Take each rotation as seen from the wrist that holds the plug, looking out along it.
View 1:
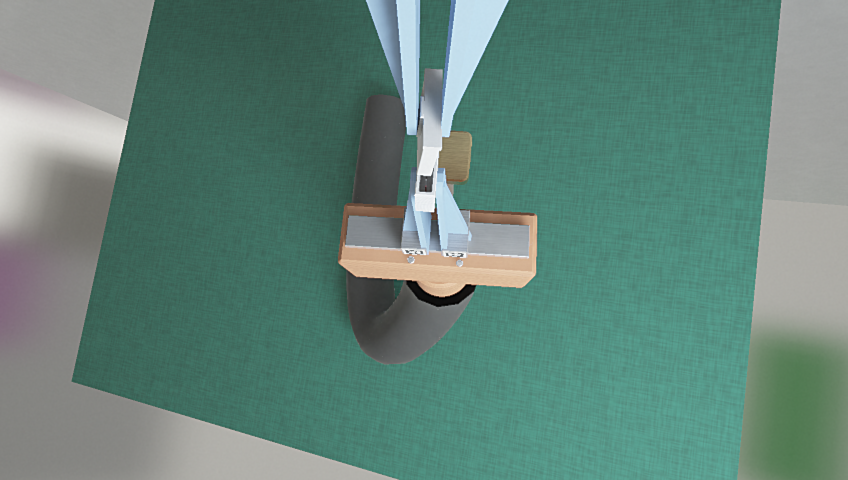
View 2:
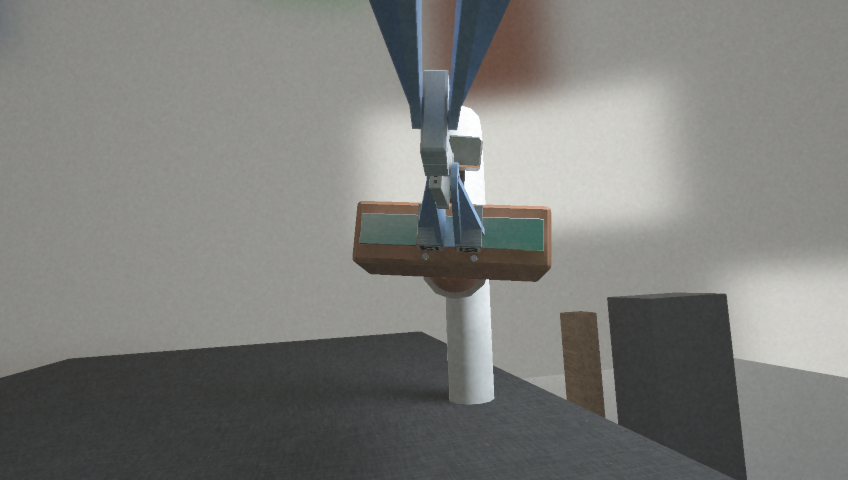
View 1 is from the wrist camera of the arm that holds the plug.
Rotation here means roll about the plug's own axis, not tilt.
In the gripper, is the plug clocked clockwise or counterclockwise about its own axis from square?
counterclockwise

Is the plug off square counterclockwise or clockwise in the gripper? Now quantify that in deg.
1.9° counterclockwise

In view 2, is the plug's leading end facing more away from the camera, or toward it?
toward
